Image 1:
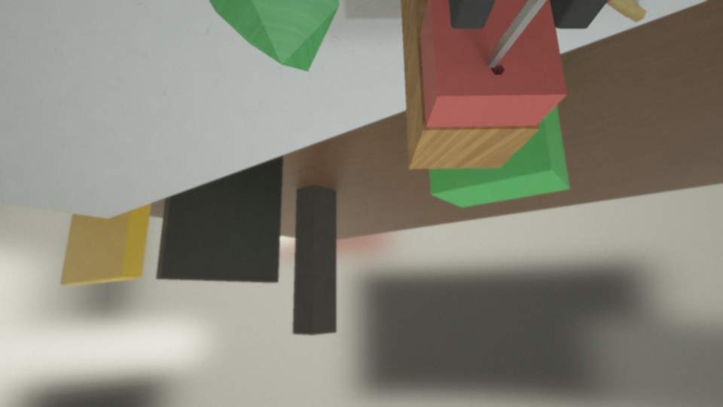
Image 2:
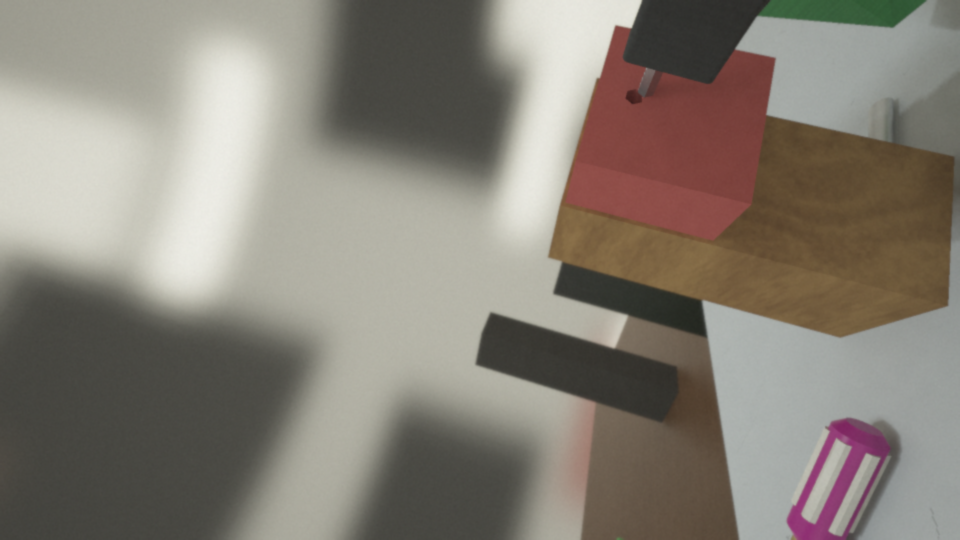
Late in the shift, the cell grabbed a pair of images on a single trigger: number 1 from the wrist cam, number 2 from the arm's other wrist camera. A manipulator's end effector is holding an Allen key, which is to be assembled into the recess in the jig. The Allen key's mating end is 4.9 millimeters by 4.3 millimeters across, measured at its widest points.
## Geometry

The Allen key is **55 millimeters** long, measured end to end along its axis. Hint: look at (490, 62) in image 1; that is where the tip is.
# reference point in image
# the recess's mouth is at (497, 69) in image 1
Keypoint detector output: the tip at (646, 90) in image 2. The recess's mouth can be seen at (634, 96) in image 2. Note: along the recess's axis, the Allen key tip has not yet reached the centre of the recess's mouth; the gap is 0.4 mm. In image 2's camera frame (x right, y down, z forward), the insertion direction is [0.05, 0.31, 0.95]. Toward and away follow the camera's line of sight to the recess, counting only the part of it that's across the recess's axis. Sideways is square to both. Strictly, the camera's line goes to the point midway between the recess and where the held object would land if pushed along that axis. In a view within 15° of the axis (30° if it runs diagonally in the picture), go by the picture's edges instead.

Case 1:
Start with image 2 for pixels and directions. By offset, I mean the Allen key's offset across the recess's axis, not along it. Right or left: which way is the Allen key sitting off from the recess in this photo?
right

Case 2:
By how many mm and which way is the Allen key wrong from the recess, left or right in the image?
2 mm right

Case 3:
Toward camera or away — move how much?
3 mm toward the camera.

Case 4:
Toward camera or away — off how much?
3 mm away from the camera.
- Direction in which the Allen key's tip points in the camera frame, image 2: [0.09, 0.21, 0.97]
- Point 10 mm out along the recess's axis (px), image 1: (507, 52)
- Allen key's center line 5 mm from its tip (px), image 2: (650, 80)
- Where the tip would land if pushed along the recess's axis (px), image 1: (490, 63)

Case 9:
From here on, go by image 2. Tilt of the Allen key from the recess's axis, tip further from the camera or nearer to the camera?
Further

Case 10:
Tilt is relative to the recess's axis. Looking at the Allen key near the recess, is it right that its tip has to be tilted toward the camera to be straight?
Yes
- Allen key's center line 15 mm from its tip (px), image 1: (510, 36)
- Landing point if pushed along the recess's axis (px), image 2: (645, 91)

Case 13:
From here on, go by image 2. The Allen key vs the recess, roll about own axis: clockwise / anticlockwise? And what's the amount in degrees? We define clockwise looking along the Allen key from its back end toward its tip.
Clockwise, 1°
